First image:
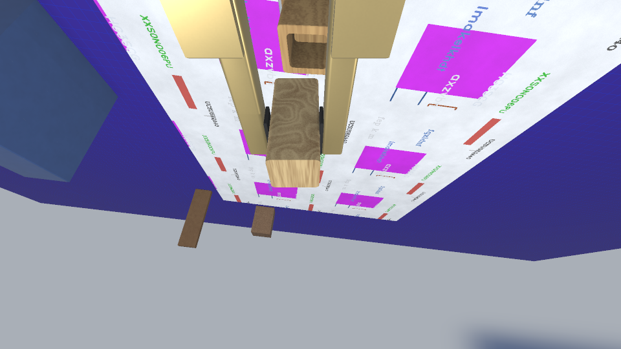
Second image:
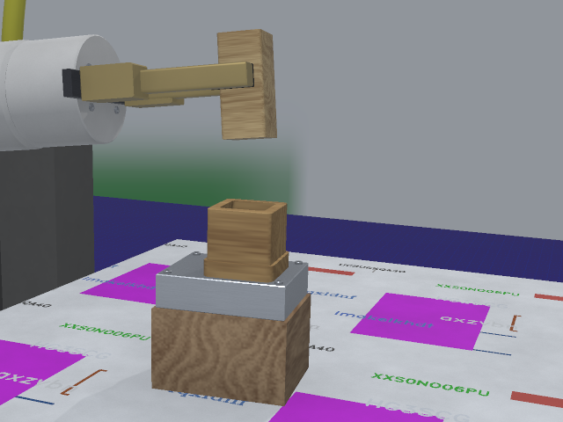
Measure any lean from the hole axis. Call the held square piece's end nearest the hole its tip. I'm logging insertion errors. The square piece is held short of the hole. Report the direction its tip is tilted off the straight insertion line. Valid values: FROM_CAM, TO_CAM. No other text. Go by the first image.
FROM_CAM

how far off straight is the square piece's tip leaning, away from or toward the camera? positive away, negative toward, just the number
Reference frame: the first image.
+7°

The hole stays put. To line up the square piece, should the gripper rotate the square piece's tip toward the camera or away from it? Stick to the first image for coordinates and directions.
Rotate the tip 7° toward the camera.

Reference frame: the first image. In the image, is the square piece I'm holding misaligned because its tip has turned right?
No

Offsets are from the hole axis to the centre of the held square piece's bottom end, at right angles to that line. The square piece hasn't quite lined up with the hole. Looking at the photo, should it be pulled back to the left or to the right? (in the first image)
It should be pulled back to the right.

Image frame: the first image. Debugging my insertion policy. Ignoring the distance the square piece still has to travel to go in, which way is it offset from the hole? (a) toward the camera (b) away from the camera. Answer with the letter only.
b
